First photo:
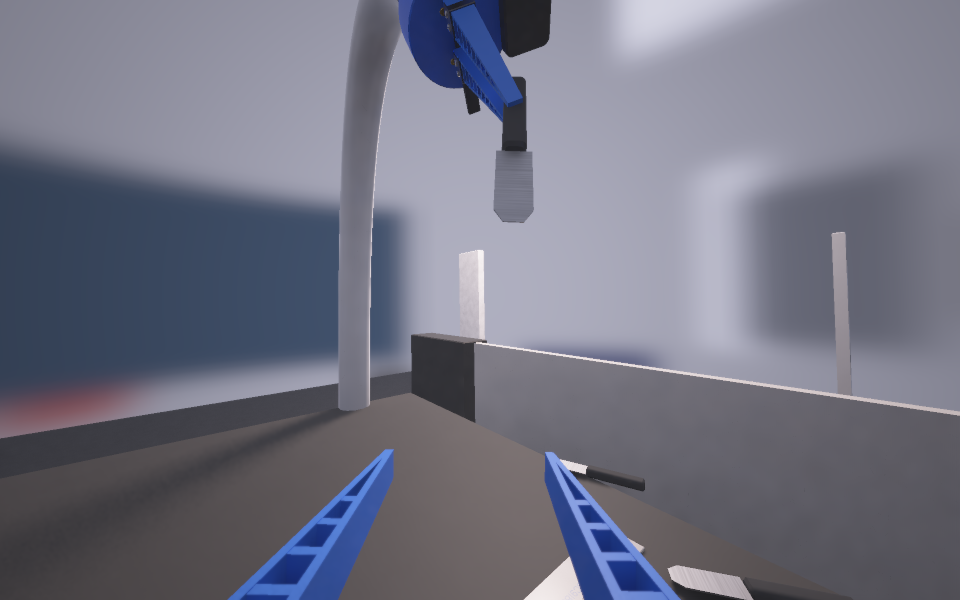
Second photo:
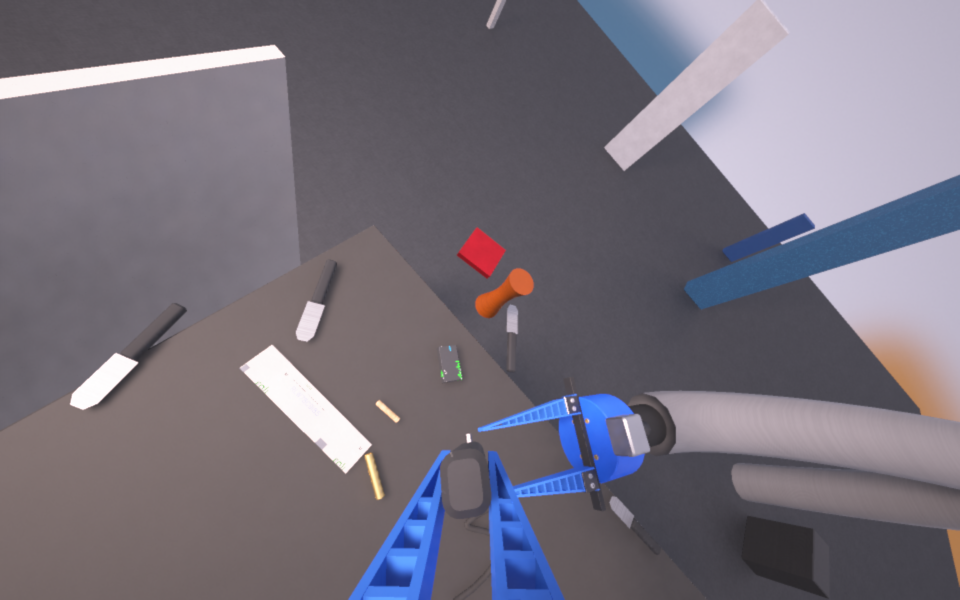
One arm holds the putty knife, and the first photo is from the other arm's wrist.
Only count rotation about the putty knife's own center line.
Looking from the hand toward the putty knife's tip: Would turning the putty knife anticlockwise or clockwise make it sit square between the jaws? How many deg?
Clockwise, 9°
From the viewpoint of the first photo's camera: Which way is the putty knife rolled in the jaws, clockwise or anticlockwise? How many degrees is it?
Clockwise, 9°
